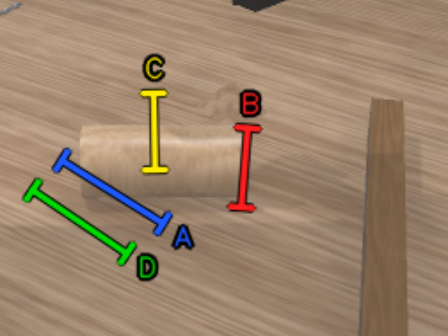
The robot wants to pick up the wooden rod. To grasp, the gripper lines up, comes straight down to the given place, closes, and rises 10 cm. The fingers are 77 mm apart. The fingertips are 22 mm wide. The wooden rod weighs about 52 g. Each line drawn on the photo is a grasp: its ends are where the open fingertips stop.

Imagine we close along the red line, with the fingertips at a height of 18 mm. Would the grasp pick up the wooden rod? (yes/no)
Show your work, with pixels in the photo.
Open fingertips: (241, 207) and (247, 128)
Way in: clear.
The fingers overlap it by 19 mm from their tips.
Width at the pads: 36 mm
Once gripped, the pads press on it head-on.
Weight: about 52 g
Center of mass: (162, 161), 38 mm horizontally from the middle of where it's gripped
The pads can hold that.
Answer: yes
